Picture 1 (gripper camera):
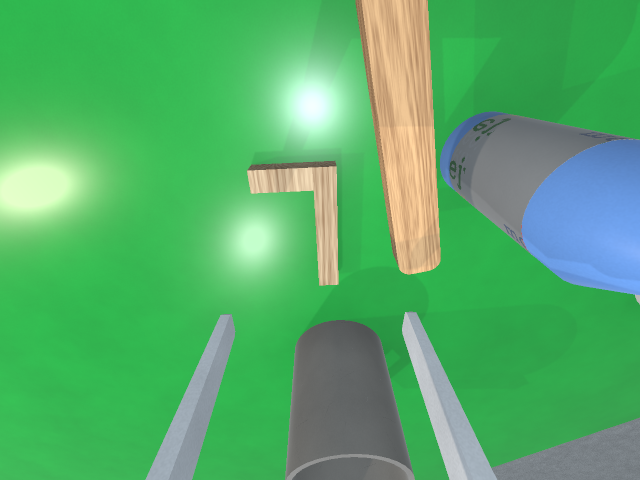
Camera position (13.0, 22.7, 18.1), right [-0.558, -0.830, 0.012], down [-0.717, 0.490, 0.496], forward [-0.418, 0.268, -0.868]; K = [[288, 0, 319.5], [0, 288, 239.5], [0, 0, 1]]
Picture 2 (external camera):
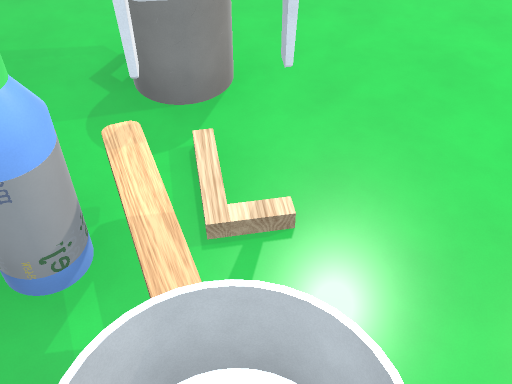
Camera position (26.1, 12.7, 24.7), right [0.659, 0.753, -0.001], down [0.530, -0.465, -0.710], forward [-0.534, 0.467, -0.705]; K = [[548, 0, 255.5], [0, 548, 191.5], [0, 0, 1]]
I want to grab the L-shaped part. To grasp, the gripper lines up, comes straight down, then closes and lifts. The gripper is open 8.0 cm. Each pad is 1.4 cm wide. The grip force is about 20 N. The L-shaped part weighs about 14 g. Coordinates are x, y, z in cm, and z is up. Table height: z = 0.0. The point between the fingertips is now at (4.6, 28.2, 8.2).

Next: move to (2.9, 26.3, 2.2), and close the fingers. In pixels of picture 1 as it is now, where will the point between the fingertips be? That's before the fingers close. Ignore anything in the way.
(356, 257)

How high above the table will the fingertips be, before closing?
2.2 cm

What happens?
The fingers miss it, and close on air.
